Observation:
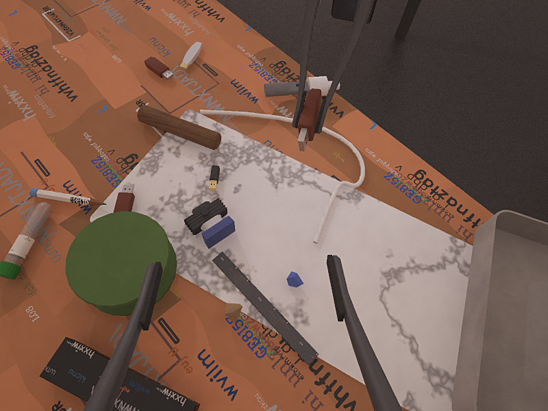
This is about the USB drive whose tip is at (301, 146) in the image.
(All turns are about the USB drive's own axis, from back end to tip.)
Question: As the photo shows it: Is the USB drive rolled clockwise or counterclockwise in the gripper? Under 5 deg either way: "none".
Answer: counterclockwise

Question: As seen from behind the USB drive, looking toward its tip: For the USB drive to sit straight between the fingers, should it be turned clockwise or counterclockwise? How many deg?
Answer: 13 deg counterclockwise

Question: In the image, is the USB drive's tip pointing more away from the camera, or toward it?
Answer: toward
